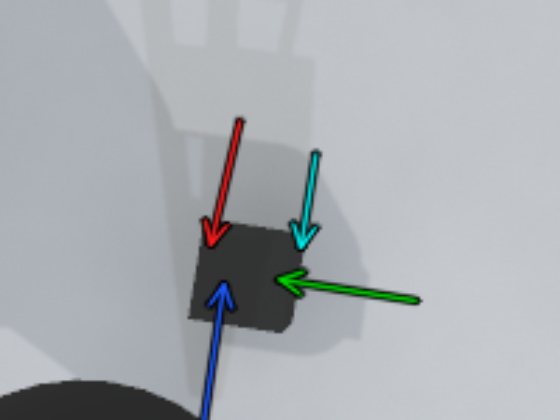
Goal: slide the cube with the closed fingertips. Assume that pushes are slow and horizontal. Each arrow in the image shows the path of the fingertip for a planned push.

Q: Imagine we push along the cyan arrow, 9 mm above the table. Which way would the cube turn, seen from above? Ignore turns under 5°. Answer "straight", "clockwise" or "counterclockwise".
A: clockwise
